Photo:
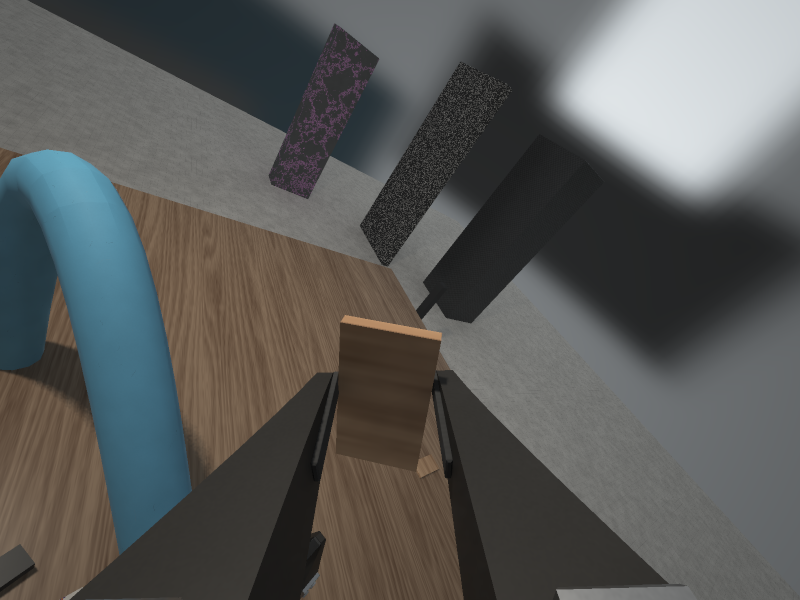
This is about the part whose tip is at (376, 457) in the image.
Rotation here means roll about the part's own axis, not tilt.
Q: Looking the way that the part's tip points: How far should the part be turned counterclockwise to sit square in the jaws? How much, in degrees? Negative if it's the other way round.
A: 11
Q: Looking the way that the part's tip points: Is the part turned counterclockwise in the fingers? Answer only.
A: no
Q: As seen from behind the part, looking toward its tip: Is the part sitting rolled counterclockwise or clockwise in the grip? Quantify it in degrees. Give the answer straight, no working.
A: 11° clockwise
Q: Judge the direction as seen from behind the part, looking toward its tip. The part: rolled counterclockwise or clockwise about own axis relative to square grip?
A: clockwise
